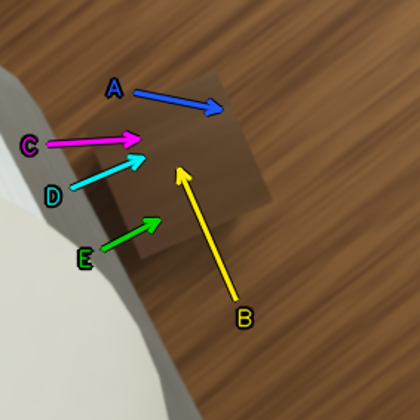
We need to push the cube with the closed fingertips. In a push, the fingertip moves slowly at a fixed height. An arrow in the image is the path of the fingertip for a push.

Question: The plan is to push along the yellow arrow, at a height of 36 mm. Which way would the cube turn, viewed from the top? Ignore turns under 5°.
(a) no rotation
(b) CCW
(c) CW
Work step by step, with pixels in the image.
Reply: The push goes from [235, 299] to [179, 169].
In the image, it goes mostly up.
The center of mass is at [178, 166].
The push's line passes through the center of mass.
Pushing up, through the center of mass, slides it with almost no turn.
Answer: a
